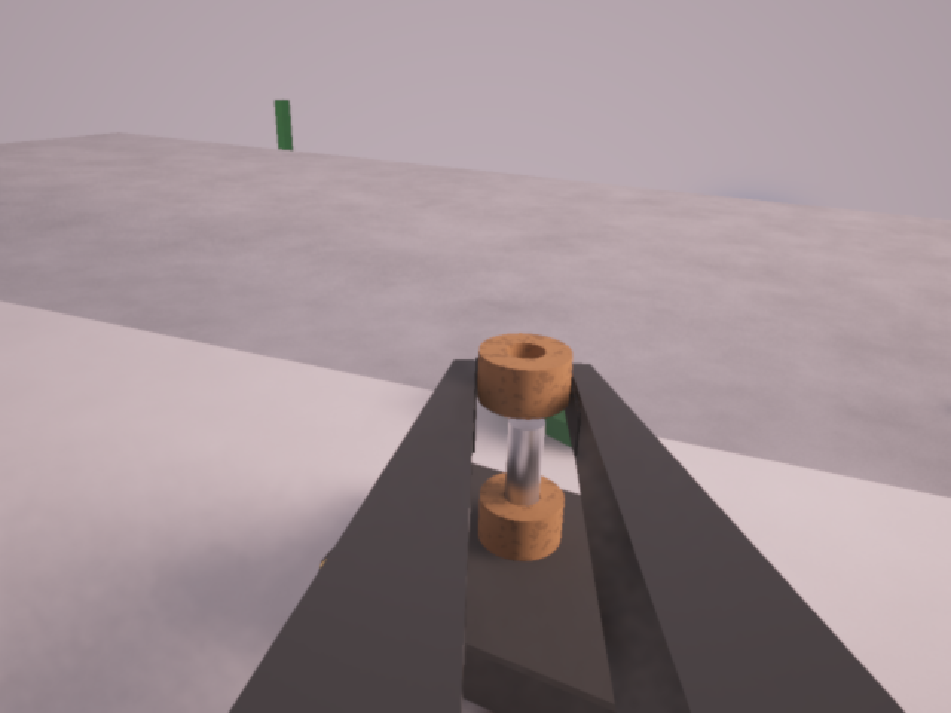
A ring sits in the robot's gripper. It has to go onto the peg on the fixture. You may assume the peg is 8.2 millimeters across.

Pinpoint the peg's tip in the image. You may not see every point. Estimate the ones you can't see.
(526, 421)

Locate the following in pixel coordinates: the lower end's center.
(522, 398)

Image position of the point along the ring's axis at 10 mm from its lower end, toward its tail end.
(525, 356)

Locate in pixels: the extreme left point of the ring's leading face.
(477, 395)

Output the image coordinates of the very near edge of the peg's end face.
(526, 430)

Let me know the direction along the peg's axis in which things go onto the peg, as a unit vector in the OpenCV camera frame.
[-0.03, 0.92, 0.40]

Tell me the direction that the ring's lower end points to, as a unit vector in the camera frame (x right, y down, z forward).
[-0.03, 0.92, 0.40]

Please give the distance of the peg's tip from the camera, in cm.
15.4 cm

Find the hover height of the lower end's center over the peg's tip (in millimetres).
6.5 mm

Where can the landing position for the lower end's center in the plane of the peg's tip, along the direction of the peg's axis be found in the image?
(521, 424)

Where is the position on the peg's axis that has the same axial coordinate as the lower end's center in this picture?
(528, 395)

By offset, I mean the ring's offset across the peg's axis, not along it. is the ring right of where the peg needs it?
no

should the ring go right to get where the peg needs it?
yes

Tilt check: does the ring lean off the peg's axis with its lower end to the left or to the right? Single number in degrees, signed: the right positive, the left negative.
0

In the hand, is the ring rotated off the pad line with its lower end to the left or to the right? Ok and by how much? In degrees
0 degrees

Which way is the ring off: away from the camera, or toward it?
toward

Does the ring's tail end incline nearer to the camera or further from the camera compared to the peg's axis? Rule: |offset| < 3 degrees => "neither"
neither
